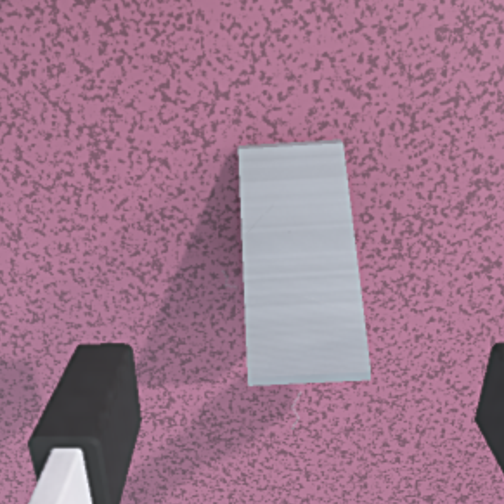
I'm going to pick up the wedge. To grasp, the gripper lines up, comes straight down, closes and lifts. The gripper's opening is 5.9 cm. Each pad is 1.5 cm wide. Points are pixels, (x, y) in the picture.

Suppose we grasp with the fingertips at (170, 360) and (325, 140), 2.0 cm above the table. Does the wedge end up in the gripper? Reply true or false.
false
